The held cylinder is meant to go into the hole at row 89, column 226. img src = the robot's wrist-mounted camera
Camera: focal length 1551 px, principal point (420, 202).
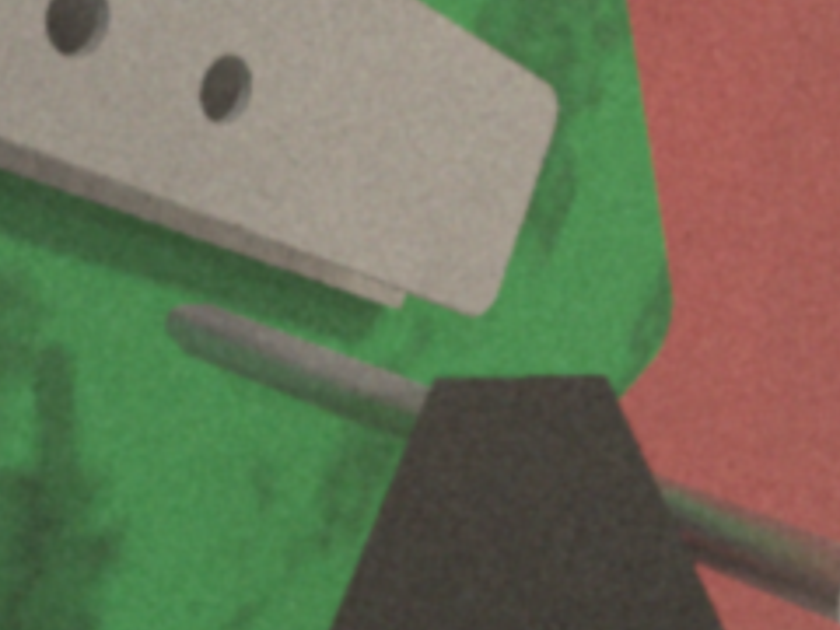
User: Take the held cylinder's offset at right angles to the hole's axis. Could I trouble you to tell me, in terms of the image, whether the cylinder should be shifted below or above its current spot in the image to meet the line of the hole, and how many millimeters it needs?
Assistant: Above, 23.5 mm

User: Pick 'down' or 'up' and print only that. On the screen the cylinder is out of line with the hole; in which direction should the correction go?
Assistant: up
